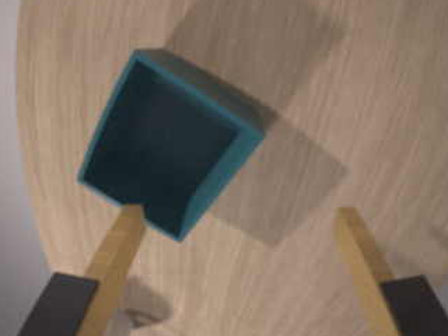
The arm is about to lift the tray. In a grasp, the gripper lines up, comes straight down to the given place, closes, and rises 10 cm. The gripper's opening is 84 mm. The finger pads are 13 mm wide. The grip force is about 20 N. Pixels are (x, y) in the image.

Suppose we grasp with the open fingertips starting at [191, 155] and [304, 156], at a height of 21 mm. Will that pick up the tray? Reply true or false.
true
